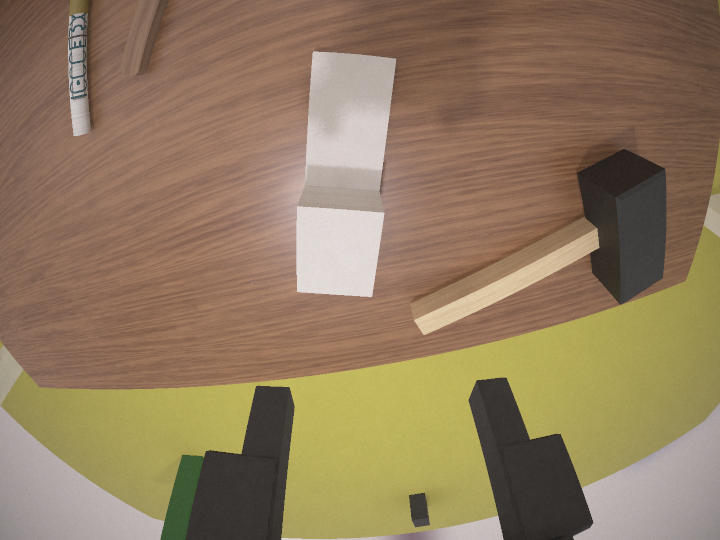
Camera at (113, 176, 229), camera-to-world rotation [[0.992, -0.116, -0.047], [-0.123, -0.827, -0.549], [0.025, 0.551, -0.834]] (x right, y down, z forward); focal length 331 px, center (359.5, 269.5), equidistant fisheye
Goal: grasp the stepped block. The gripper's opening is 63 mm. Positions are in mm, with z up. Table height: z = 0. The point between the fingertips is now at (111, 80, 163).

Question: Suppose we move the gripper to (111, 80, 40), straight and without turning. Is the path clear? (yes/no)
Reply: no

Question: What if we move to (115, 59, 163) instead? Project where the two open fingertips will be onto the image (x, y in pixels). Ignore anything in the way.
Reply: (316, 424) and (474, 416)

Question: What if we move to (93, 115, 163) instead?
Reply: (204, 325) and (423, 325)

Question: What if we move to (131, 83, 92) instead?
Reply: (347, 269) and (469, 268)

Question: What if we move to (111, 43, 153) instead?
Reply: (317, 424) and (456, 418)
